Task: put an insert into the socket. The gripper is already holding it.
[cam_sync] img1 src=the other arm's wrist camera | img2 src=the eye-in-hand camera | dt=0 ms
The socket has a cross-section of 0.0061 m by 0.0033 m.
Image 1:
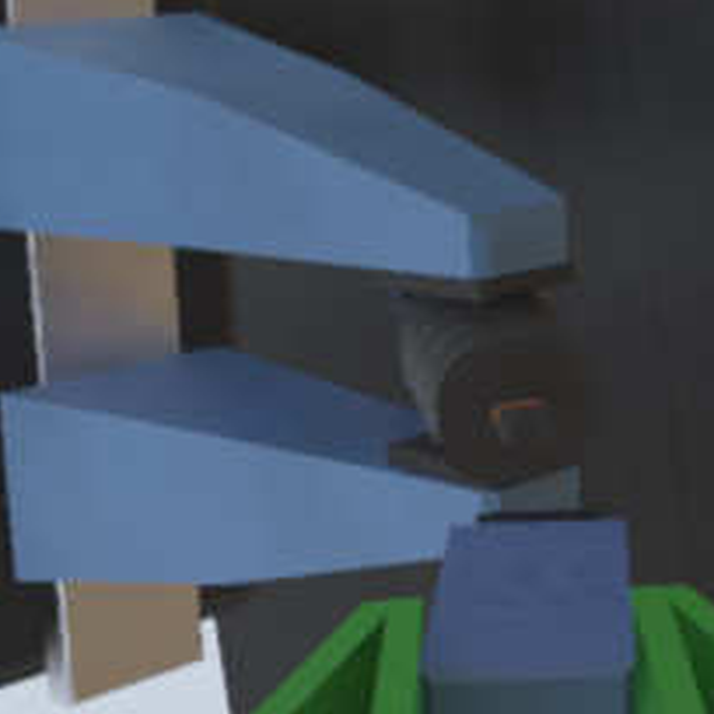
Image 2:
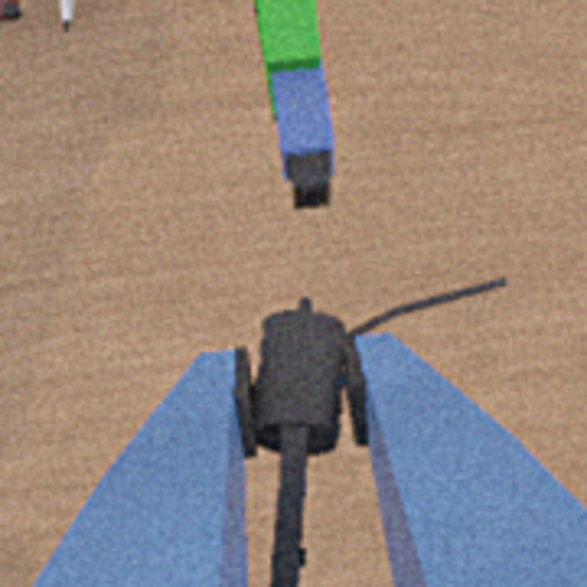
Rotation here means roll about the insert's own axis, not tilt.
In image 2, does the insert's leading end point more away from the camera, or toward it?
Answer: away
